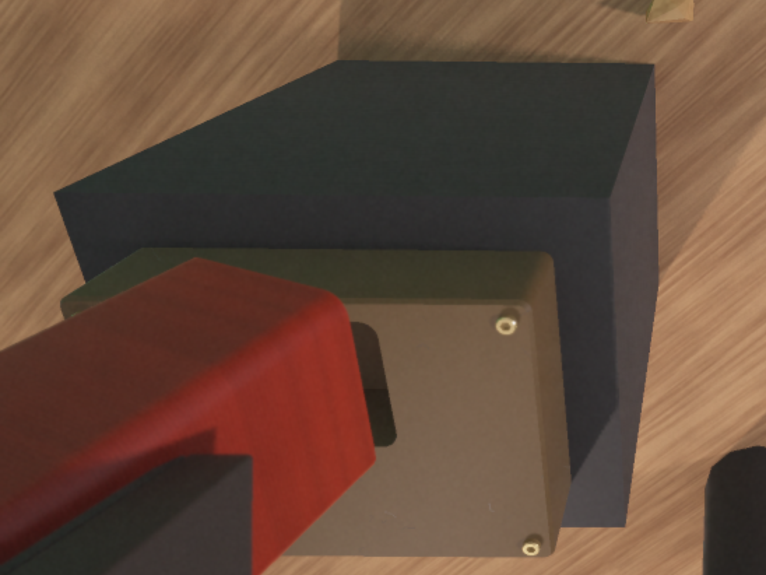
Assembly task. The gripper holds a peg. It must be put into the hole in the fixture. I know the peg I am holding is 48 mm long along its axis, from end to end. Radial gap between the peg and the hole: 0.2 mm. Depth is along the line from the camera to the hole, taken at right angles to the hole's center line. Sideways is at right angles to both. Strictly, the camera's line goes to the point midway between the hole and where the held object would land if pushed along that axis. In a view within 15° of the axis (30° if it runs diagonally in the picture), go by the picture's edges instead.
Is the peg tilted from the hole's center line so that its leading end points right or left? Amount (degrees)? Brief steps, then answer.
Leading end at (281, 363)
30 mm back along its center line: (68, 511)
If it were straight, that would be at (134, 525)
The difference has a component of 62.9 px left
At about 8.35 px/mm, that's 62.9 / 8.35 = 7.5 mm
Its rear end leans asin(7.5 / 30) = 14° that way, so its leading end points right
Final answer: 14° right

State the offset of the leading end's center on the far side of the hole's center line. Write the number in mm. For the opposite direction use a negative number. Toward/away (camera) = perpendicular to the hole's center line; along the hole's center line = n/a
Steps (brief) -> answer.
Leading end at (281, 363), hole at (309, 386)
Gap along the axis ≈ 30.0 mm
Pushed straight in, it lands at (369, 266)
Its miss has a component of 134.0 px closer to the camera
Scale that way ≈ 3.67 px/mm
Offset = 134.0 / 3.67 = 36.5 mm
Final answer: -36.5

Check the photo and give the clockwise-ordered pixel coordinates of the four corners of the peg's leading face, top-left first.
(183, 253), (344, 294), (379, 472), (229, 419)

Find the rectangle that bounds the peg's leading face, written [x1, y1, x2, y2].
[183, 253, 379, 472]

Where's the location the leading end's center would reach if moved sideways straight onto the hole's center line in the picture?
(215, 502)
